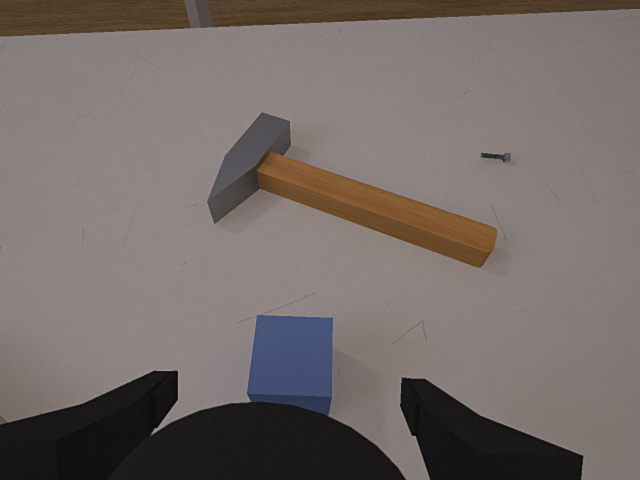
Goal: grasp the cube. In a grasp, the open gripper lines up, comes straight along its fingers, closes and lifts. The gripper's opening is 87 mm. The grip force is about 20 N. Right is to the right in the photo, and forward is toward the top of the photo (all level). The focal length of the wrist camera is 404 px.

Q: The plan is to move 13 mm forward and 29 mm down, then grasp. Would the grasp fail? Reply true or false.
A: false

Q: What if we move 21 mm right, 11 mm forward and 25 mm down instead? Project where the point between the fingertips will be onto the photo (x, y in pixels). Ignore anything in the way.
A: (337, 378)

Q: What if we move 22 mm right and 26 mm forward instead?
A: (344, 325)

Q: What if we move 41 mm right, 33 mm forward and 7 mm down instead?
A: (383, 317)

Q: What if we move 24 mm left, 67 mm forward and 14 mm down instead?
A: (248, 261)

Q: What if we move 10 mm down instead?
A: (290, 394)

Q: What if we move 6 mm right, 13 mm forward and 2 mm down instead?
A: (305, 358)

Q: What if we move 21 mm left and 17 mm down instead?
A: (242, 399)
